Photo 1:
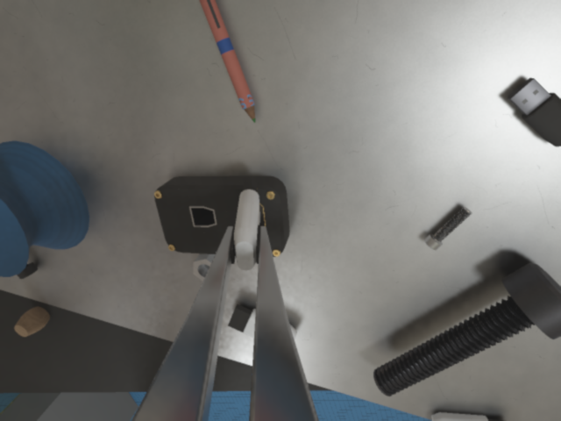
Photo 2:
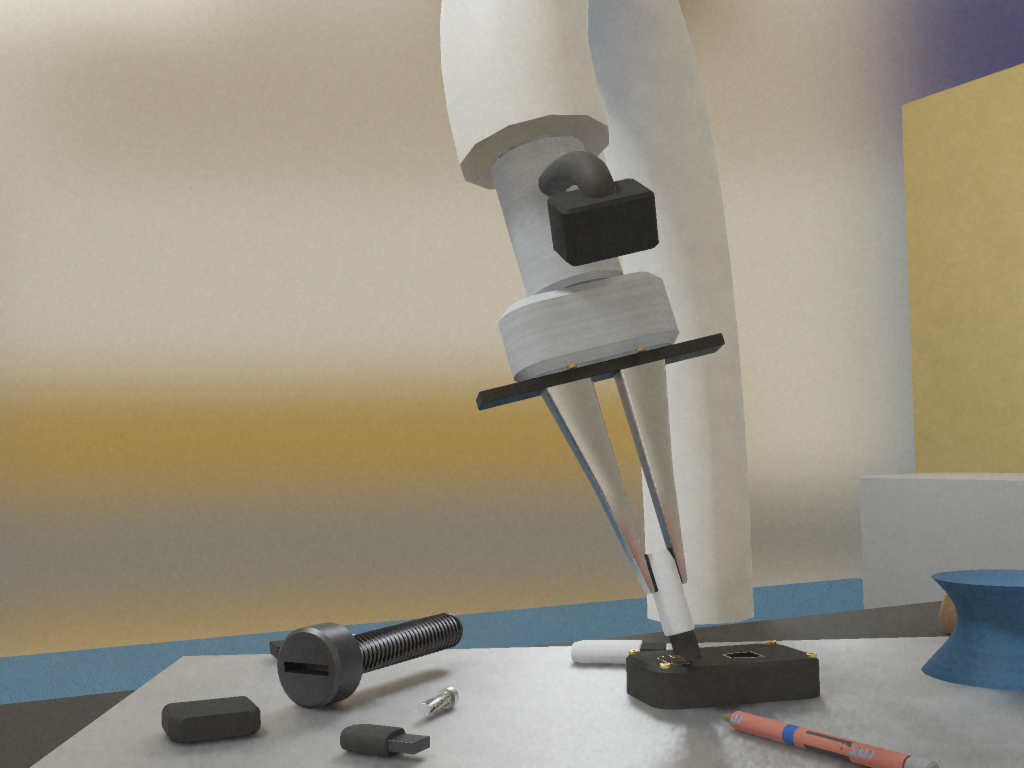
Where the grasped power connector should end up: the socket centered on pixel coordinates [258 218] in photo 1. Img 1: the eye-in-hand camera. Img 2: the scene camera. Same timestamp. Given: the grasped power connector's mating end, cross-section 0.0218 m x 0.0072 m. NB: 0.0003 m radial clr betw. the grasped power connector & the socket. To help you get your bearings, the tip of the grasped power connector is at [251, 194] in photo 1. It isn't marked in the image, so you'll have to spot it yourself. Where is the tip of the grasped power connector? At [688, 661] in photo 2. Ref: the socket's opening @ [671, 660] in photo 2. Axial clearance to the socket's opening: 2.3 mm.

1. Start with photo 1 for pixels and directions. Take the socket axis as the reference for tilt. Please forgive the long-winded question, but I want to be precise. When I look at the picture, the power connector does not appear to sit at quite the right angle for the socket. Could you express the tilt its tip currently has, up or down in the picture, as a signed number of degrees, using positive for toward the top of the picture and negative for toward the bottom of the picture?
+11°
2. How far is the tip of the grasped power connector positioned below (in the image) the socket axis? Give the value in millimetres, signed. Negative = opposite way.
-16.8
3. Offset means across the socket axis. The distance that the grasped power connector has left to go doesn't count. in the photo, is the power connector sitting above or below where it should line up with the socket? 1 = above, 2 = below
1
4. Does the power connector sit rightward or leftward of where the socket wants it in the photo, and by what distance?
Leftward, 3.0 mm
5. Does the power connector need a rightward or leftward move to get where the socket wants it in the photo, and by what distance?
Rightward, 3.0 mm
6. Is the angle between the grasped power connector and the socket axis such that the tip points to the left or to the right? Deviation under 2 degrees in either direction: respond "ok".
left
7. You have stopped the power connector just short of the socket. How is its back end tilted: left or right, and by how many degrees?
Right, 13°
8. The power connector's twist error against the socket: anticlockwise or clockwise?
The twist error is clockwise.
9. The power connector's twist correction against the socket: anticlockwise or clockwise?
The twist correction is anticlockwise.
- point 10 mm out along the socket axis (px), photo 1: [253, 225]
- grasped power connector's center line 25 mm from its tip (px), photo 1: [248, 220]
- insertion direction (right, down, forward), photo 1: [0.23, -0.44, 0.87]
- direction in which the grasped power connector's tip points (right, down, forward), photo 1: [0.00, -0.61, 0.79]
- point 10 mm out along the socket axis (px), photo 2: [670, 639]
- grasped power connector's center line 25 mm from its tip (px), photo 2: [672, 607]
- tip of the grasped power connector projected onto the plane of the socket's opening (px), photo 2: [688, 666]
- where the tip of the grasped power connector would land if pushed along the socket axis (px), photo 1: [252, 192]
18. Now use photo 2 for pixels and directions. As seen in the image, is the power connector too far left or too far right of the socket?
Too far right
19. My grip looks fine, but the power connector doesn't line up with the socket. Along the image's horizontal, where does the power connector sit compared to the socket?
To the right of it.
